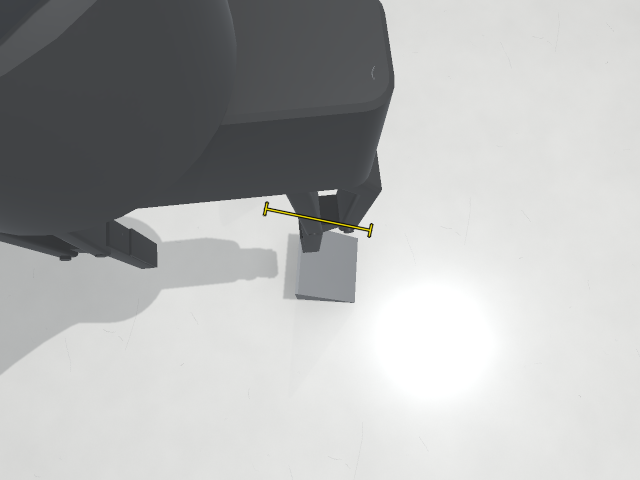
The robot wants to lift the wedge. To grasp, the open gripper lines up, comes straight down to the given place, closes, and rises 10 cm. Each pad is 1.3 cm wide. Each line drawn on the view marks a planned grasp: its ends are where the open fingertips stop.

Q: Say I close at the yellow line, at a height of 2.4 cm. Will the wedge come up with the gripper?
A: No.
